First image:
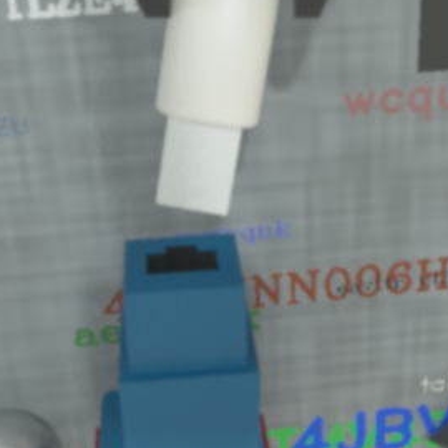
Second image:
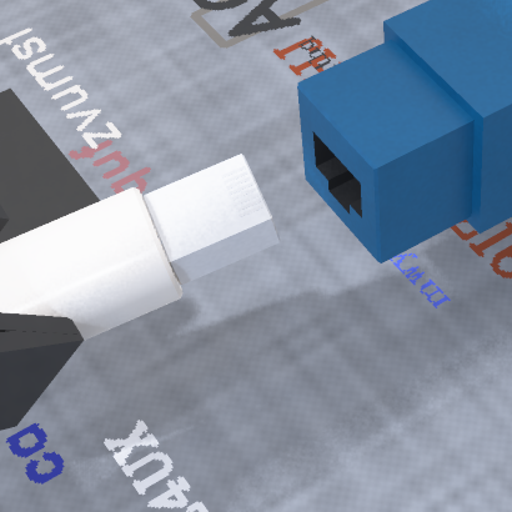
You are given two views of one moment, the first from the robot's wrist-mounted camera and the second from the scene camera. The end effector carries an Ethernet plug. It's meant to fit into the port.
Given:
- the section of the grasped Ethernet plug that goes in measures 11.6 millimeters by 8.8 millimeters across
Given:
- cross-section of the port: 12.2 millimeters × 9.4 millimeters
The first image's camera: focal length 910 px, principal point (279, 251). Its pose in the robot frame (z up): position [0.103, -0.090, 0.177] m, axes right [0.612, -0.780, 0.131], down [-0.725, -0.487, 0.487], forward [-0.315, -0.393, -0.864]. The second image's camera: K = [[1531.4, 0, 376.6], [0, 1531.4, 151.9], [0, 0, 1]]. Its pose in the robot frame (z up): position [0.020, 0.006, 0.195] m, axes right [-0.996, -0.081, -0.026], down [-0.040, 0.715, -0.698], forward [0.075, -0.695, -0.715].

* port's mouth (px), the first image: (182, 261)
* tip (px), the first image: (192, 204)
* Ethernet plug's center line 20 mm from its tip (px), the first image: (211, 85)
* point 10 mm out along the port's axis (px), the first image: (178, 209)
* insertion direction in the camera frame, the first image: [0.00, 0.87, 0.49]
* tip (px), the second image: (262, 197)
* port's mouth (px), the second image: (337, 174)
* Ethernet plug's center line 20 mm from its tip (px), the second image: (126, 255)
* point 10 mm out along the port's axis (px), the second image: (275, 205)
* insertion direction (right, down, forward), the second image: [0.83, -0.41, 0.37]
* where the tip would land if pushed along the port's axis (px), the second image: (328, 164)
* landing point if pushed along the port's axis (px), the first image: (195, 260)

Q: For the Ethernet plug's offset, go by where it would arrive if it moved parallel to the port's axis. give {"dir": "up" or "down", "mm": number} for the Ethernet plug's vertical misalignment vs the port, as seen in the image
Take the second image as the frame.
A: {"dir": "up", "mm": 1.8}

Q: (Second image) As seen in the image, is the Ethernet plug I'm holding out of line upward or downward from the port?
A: upward

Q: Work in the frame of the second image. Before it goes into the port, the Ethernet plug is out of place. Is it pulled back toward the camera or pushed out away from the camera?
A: Pushed out

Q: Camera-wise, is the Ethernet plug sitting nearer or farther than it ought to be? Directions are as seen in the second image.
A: farther

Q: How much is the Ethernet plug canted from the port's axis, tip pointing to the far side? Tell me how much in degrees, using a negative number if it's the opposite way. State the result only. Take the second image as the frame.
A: -15

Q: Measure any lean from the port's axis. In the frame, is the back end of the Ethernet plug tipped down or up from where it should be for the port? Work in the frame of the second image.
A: up

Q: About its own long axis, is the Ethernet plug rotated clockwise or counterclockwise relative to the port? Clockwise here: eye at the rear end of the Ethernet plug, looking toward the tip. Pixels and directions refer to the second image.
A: clockwise

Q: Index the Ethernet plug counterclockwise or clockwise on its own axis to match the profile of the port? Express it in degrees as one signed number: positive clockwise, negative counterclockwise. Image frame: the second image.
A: -8
